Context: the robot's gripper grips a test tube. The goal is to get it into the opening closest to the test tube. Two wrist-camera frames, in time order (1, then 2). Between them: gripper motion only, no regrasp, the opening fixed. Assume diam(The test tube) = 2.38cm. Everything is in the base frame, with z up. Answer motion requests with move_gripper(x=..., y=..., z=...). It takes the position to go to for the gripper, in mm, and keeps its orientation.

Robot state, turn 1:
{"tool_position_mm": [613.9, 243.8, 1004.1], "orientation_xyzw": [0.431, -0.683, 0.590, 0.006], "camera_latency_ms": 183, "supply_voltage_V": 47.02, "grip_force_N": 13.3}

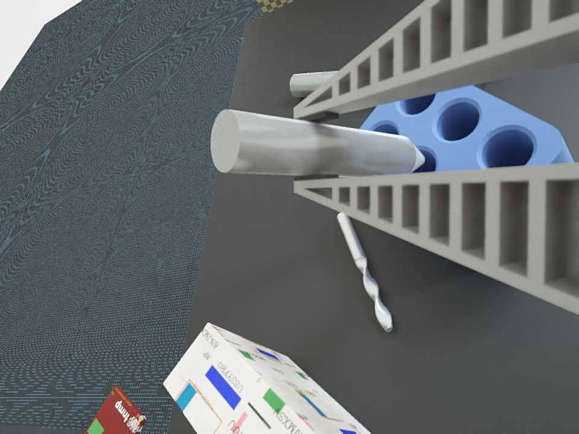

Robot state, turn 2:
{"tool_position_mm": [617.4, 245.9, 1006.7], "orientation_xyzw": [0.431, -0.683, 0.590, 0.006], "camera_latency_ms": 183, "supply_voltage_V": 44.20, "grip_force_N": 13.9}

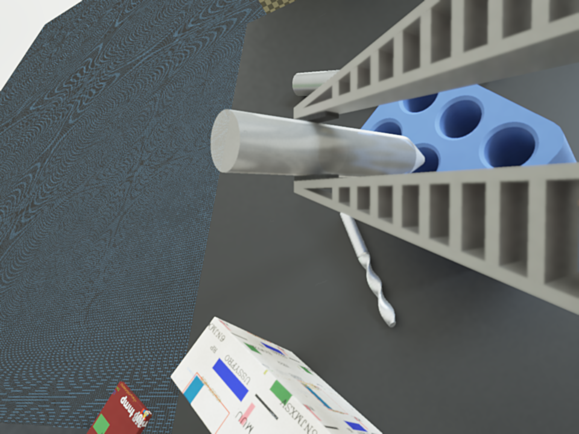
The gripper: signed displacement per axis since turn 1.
[3.5, 2.1, 2.6]
